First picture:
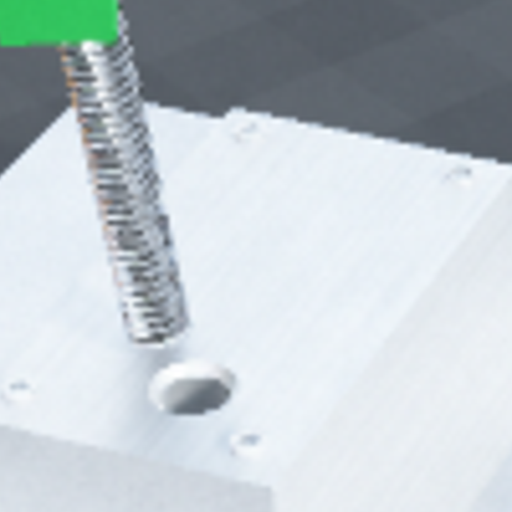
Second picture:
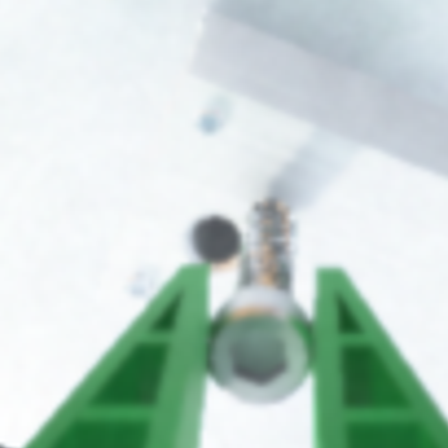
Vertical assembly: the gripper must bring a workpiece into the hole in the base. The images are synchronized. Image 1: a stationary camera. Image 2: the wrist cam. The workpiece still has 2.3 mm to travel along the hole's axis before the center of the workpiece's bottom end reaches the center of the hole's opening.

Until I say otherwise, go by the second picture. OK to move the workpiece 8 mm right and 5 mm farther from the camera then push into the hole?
No. That move goes the wrong way. Tilt the workpiece's rear end 6.1° farther from the camera, pivoting on its tip. Shift the workpiece 8 mm left and 5 mm farther from the camera. Then guide it straight in.
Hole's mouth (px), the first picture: (193, 388)
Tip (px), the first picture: (159, 331)
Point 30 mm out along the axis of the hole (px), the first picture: (173, 170)
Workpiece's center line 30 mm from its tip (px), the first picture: (110, 116)
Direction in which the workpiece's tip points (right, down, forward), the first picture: [0.09, 0.84, 0.54]
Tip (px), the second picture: (269, 222)
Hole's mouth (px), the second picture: (216, 243)
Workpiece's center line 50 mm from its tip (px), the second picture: (260, 340)
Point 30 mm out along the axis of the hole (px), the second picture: (203, 330)
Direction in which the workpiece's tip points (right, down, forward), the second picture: [-0.02, -0.23, 0.97]
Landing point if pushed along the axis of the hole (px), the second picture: (270, 217)
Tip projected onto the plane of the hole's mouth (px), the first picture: (161, 347)
